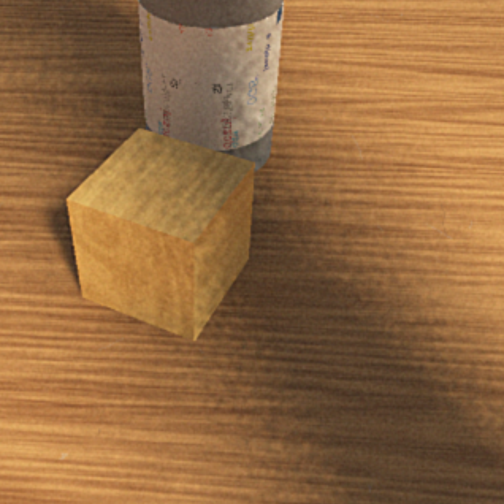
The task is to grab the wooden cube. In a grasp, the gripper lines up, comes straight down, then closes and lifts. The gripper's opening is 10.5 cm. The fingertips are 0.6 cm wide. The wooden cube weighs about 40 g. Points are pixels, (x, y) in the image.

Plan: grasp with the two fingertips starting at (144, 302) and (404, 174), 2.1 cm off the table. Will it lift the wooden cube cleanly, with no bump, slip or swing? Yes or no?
No
